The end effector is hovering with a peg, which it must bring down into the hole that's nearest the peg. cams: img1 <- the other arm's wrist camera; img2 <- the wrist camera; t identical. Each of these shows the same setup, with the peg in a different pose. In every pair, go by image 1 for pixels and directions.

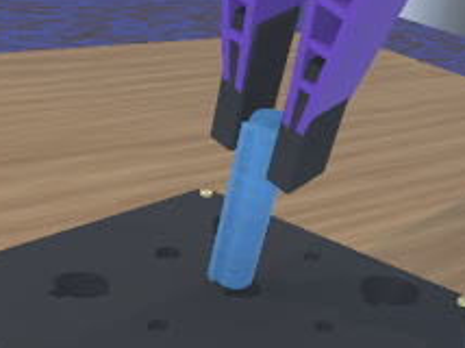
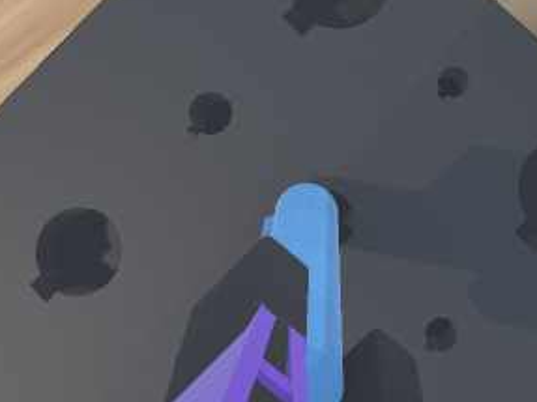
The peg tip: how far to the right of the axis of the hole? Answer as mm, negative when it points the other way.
-2.9
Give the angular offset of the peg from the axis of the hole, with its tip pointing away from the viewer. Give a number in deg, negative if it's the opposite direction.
20.8
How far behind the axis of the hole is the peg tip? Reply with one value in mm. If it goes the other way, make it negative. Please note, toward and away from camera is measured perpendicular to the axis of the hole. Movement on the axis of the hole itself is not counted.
1.1
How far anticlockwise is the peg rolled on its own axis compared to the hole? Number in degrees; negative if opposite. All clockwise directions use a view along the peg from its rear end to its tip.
-28.5

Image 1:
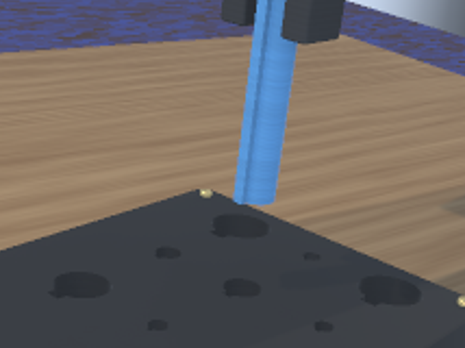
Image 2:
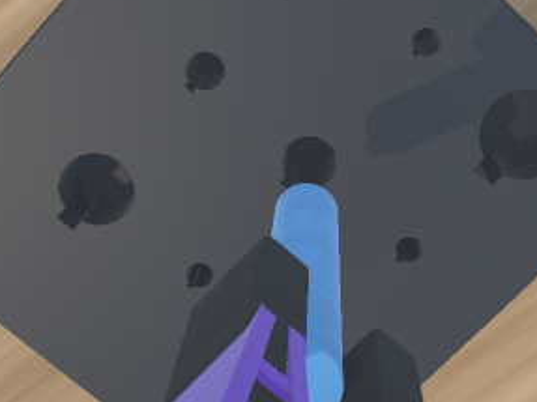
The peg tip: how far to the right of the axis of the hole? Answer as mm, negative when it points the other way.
0.0
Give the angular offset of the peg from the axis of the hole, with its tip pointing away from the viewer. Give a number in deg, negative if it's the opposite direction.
0.0
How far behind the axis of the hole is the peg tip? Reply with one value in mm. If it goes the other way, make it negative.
0.0
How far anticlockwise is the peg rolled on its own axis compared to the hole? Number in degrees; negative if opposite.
0.0

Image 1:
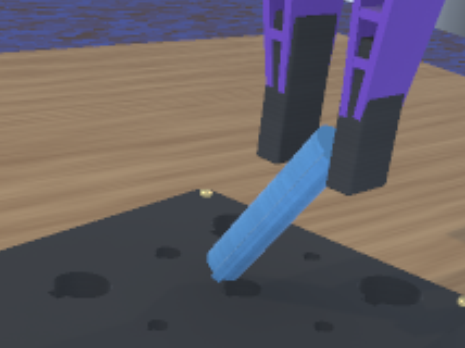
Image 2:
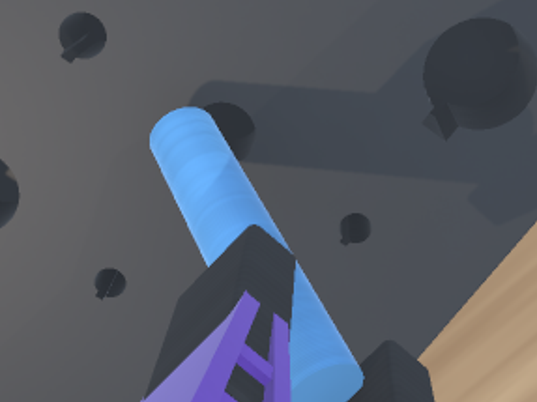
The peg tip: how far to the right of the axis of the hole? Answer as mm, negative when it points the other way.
-5.8
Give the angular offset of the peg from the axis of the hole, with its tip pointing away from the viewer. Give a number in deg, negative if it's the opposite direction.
23.2
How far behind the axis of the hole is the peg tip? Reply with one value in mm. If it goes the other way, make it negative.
1.6
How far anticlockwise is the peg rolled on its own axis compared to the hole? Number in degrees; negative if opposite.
24.6

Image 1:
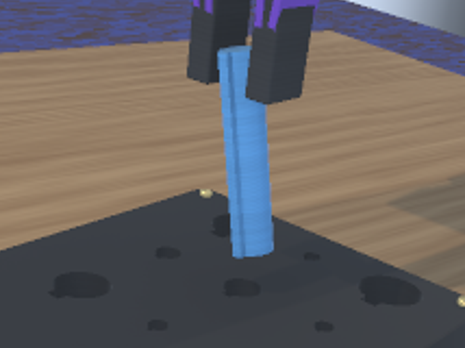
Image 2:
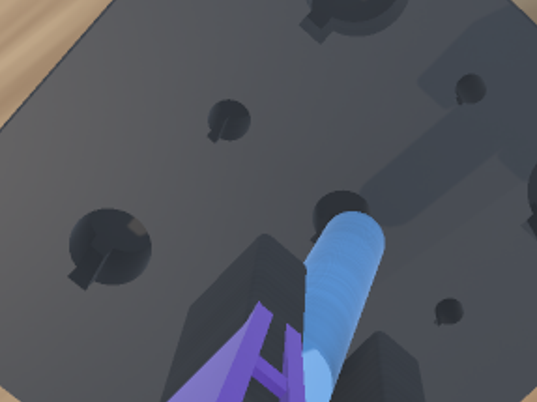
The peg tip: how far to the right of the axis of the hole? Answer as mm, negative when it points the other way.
1.7
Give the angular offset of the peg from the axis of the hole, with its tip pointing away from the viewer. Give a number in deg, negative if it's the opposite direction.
-4.7
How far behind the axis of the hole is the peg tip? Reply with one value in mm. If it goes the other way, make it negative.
0.7
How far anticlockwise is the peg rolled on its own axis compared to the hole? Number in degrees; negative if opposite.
0.0

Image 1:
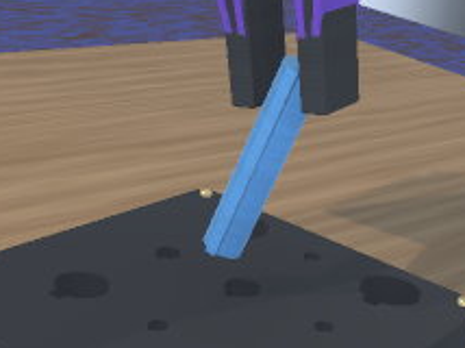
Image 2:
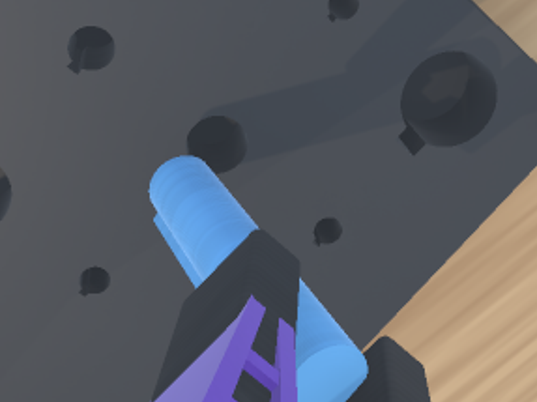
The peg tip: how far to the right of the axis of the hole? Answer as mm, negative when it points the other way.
-6.8
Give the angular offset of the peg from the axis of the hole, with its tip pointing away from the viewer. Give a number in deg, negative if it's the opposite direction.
3.2
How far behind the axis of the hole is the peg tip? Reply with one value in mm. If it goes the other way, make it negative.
-2.6
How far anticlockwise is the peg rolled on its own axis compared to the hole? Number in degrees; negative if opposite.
11.2
